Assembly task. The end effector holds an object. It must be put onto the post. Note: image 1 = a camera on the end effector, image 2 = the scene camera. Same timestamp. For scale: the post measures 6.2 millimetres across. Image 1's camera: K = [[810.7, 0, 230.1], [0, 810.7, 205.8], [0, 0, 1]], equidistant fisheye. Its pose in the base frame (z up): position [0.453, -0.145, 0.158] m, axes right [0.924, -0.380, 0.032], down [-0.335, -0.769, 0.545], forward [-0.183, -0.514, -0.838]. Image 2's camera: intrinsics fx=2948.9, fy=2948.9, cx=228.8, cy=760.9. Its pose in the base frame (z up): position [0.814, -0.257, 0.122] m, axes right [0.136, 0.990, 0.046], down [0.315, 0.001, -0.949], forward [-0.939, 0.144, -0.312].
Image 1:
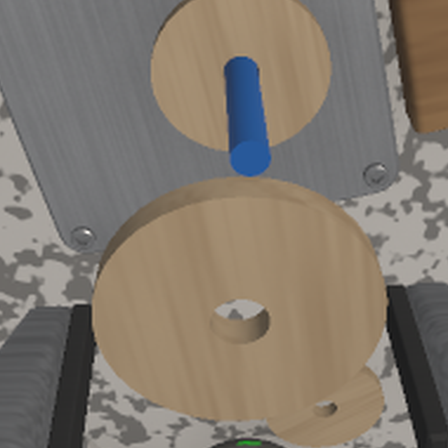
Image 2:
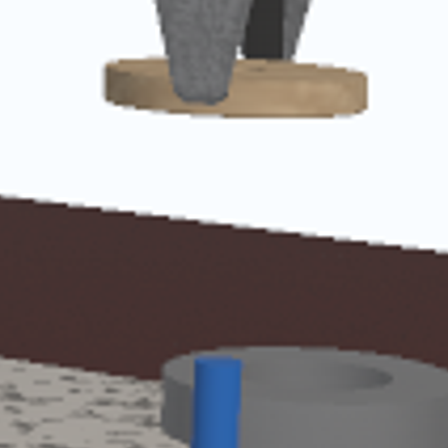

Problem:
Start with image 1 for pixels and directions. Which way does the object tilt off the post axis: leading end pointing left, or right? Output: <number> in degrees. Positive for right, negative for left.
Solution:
0
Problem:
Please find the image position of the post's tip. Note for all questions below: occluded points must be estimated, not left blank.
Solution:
(250, 158)
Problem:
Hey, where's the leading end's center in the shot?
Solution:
(238, 298)
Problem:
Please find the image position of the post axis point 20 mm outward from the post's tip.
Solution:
(258, 235)
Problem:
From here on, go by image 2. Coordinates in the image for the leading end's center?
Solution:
(235, 104)
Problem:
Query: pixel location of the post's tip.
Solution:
(218, 361)
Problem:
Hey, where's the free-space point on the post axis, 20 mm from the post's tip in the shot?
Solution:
(225, 206)
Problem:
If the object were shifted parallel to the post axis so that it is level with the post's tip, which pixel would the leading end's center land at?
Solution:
(223, 357)
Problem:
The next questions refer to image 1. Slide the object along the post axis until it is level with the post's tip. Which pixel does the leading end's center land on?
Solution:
(230, 159)
